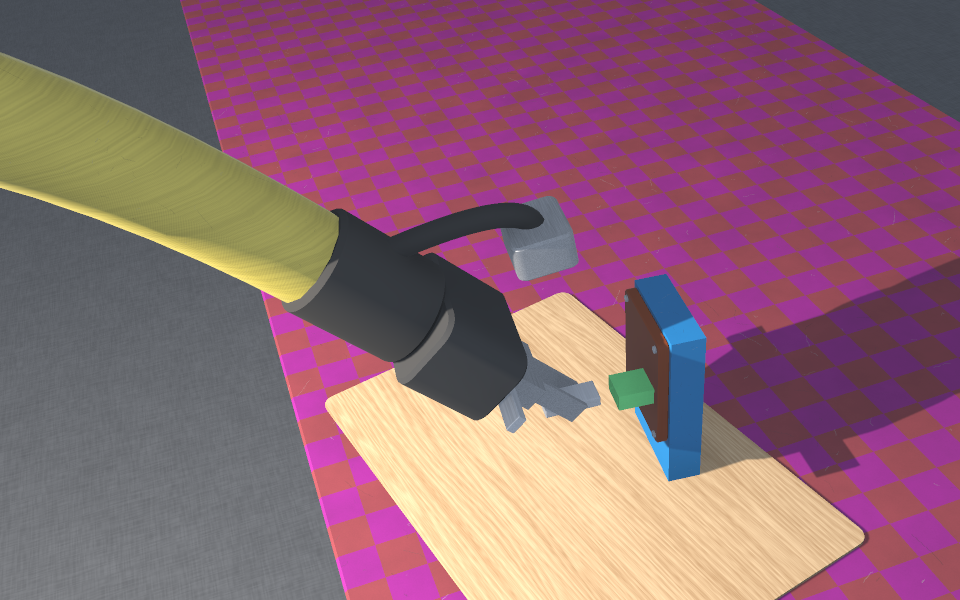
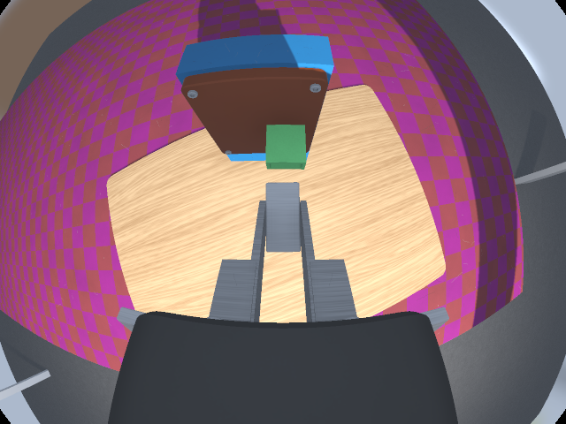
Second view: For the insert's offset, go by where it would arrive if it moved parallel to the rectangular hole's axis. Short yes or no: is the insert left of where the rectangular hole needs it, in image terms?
Yes
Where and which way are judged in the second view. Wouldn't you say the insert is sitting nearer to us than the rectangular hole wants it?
Yes
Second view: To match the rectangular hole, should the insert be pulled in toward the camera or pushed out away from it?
Pushed out
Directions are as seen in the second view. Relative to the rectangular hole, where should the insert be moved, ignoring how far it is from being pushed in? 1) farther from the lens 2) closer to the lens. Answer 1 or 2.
1
